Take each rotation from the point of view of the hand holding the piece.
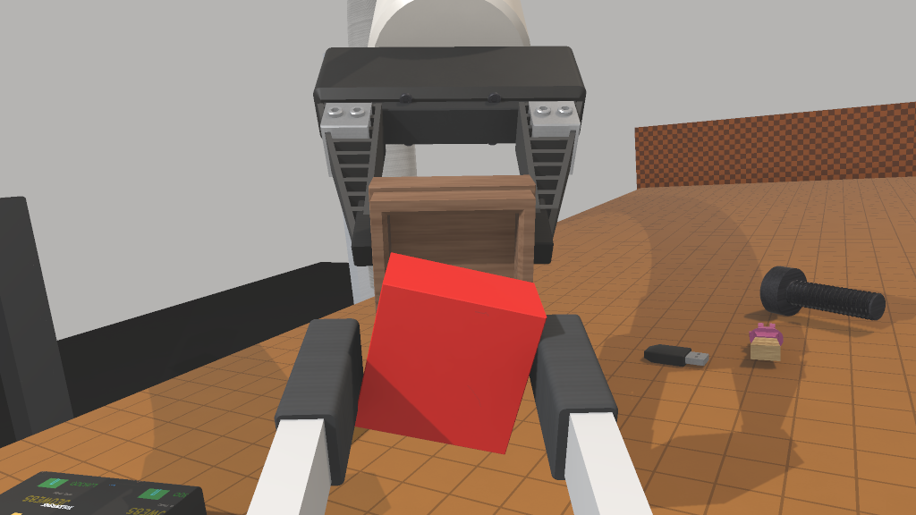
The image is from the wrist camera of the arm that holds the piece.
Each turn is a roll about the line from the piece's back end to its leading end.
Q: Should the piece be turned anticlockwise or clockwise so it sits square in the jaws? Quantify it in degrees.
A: Anticlockwise, 14 degrees

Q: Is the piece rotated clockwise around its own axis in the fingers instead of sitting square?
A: Yes
